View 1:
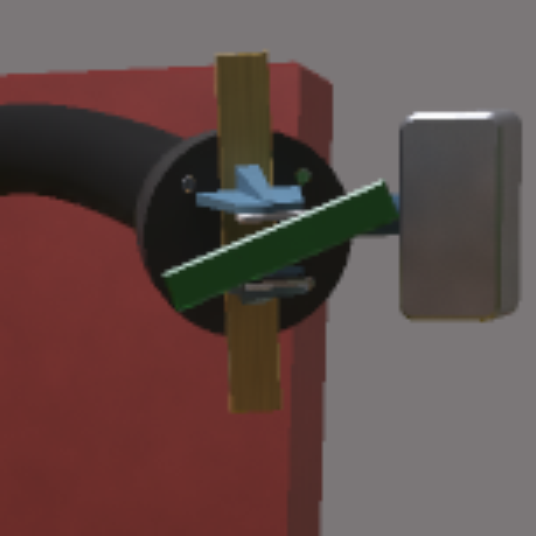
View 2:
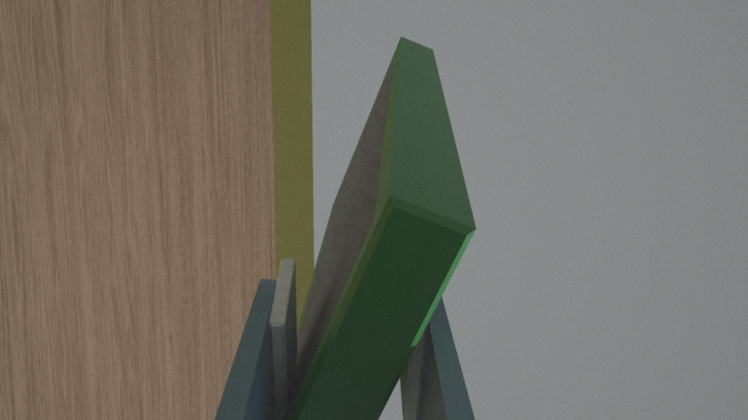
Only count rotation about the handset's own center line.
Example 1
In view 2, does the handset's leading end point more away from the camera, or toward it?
Away
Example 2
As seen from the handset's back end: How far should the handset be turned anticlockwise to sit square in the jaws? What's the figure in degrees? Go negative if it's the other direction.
+20
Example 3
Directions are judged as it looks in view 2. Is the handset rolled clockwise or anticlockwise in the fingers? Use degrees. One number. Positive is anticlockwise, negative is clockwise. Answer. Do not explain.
-20
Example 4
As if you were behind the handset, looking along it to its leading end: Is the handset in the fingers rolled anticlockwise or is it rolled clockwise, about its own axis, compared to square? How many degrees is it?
Clockwise, 20 deg
